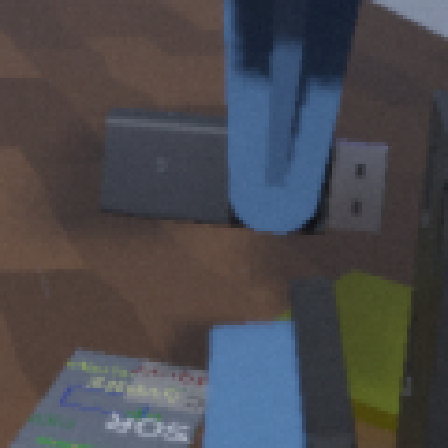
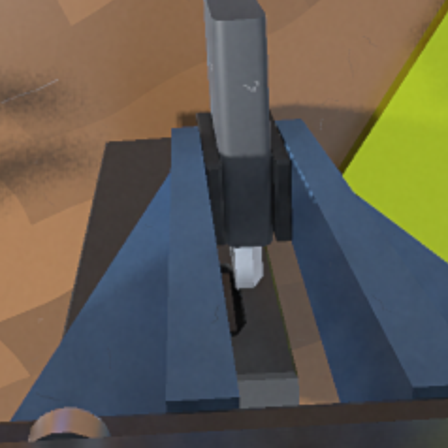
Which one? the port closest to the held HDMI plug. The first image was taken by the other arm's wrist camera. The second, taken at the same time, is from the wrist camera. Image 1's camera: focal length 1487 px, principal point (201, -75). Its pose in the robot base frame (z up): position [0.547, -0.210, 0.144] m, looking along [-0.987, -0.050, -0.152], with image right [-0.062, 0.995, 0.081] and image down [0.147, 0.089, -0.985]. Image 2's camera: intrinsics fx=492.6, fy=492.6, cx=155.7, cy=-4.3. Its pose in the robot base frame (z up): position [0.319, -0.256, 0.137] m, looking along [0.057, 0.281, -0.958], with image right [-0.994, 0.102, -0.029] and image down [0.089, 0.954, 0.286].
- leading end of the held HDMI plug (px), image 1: (384, 187)
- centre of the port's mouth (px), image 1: (428, 185)
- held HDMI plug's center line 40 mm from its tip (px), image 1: (140, 162)
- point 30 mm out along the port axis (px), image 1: (242, 167)
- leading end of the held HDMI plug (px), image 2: (243, 254)
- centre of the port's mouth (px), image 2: (228, 296)
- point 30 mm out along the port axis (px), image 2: (216, 145)
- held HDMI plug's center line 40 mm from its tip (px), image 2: (233, 37)
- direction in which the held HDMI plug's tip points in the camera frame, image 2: [0.09, 0.96, 0.28]
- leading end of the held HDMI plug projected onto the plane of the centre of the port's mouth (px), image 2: (245, 285)
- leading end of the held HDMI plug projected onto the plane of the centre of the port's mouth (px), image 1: (425, 191)
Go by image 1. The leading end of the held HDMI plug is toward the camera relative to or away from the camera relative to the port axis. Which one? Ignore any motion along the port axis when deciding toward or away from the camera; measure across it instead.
away
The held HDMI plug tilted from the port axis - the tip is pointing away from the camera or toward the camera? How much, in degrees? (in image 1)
toward, 1°
